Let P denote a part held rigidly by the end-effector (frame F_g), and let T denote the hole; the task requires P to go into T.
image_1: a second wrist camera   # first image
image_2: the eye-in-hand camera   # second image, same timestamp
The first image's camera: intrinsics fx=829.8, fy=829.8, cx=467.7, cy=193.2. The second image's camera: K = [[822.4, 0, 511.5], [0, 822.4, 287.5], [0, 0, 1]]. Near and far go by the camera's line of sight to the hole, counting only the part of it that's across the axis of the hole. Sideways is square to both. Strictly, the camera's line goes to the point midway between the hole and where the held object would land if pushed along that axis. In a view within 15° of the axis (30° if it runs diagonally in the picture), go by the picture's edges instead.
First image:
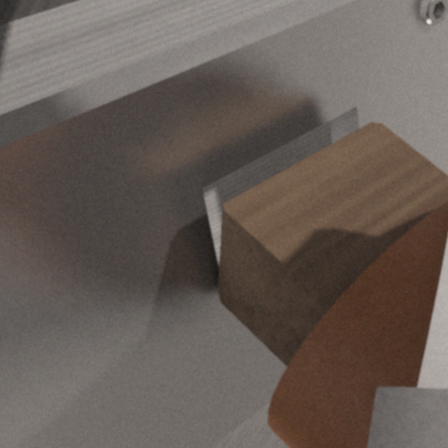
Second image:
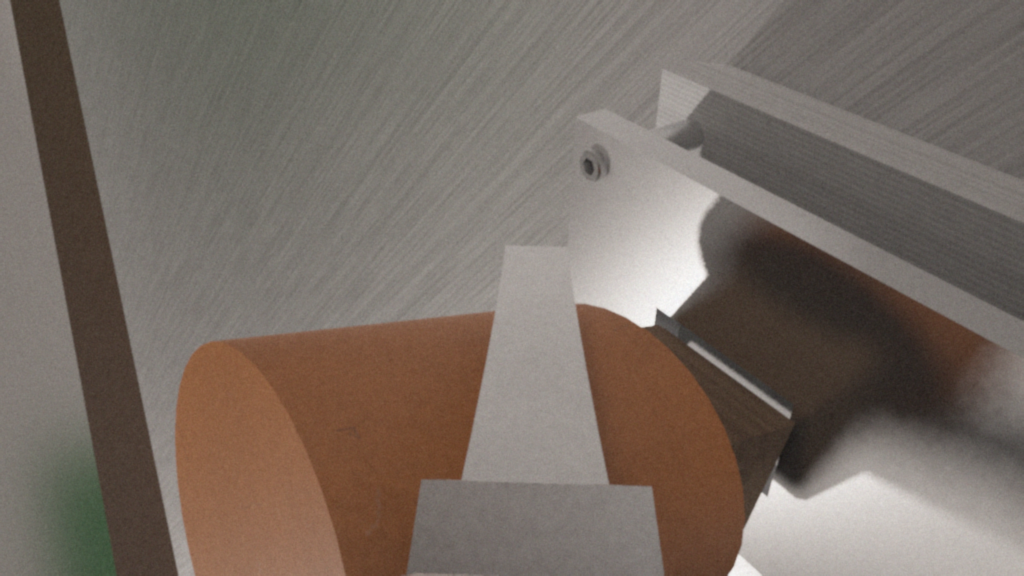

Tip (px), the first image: x=295, y=205
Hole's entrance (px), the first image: x=293, y=200
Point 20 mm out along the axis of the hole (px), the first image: x=408, y=262
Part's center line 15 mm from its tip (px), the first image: x=380, y=278
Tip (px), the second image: x=704, y=420
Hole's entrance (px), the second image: x=710, y=399
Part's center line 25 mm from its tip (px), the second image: x=574, y=455
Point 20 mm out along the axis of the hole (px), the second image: x=601, y=457
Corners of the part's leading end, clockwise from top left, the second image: x=664, y=328, x=794, y=422, x=747, y=520, x=630, y=418
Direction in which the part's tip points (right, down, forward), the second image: [0.78, -0.07, 0.62]
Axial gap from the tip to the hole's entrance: 2.6 mm
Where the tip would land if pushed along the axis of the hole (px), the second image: x=717, y=413
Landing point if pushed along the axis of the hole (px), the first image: x=282, y=197
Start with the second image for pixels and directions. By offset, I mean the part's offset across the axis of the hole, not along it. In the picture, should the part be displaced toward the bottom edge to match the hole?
No
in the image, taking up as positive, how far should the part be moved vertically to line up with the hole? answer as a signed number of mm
+2.2 mm
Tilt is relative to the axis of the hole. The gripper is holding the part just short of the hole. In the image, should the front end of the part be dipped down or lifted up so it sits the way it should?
up
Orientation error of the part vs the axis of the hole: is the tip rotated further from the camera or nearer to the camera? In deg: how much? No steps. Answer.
Further, 14.4 degrees
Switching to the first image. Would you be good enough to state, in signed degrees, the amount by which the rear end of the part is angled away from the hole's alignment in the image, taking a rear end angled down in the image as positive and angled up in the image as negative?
+11.3°
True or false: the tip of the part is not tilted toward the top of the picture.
False
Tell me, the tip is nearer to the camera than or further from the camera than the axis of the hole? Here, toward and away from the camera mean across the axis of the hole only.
Nearer
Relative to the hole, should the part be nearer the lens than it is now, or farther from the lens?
Farther
